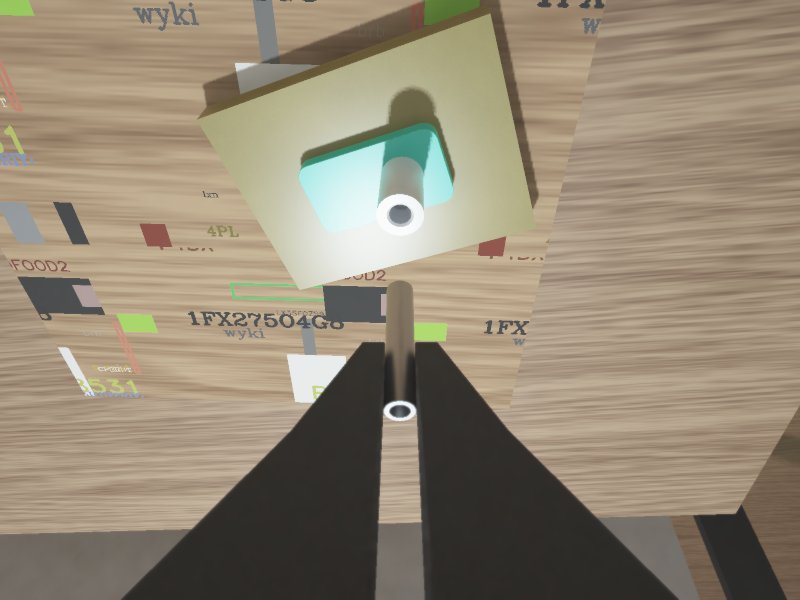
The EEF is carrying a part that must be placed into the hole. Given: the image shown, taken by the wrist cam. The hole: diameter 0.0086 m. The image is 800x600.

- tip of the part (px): [399, 290]
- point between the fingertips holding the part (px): [400, 356]
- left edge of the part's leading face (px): [386, 290]
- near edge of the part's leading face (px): [400, 280]
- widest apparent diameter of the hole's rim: 23 px
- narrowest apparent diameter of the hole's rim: 19 px
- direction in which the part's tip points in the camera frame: [0.00, -0.66, 0.75]
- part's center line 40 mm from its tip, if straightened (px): [395, 393]
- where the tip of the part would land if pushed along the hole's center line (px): [403, 209]
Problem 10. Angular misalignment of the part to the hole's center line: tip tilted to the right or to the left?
left
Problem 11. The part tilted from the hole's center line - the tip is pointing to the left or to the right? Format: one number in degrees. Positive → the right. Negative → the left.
-2
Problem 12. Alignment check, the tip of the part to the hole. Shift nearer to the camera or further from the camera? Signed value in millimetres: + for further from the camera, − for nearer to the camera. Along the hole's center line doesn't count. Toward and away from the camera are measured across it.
3
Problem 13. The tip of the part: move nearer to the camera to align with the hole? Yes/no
no
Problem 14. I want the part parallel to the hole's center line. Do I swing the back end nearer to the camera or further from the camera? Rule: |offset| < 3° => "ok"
ok
